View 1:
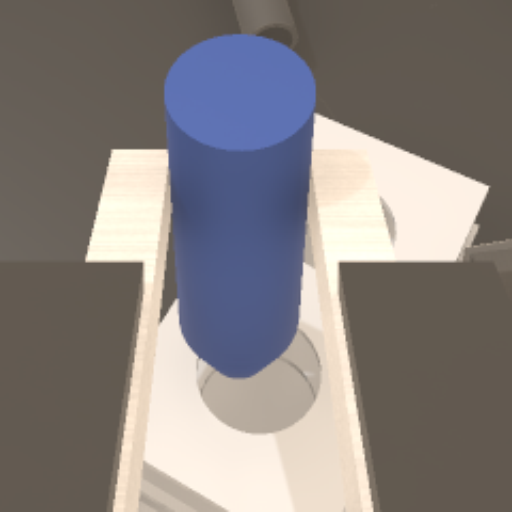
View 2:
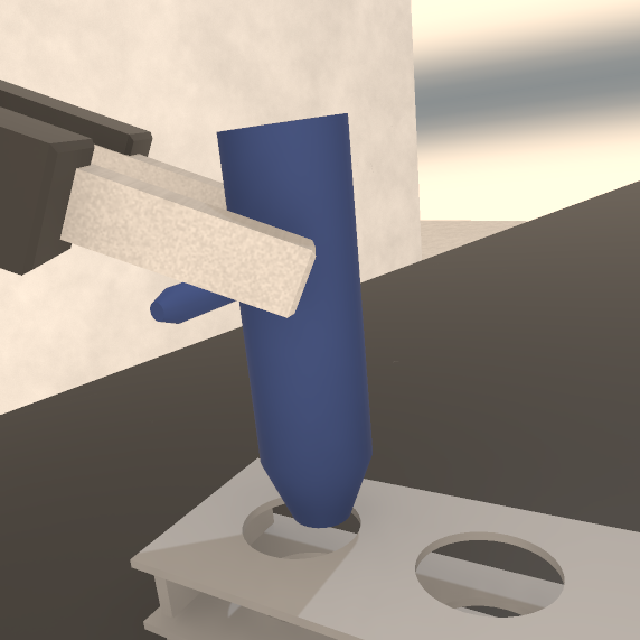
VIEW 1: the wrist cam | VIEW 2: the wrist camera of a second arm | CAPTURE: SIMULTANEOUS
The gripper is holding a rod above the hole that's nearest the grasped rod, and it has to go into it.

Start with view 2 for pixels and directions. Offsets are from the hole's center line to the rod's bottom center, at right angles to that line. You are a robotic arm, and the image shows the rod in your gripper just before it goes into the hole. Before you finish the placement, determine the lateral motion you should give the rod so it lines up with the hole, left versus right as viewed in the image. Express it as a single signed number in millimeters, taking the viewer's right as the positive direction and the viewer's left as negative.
-4.5 mm

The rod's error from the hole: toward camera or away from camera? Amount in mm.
Away from camera, 3.5 mm.

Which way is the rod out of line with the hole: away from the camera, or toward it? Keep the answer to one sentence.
It is out of line away from the camera.
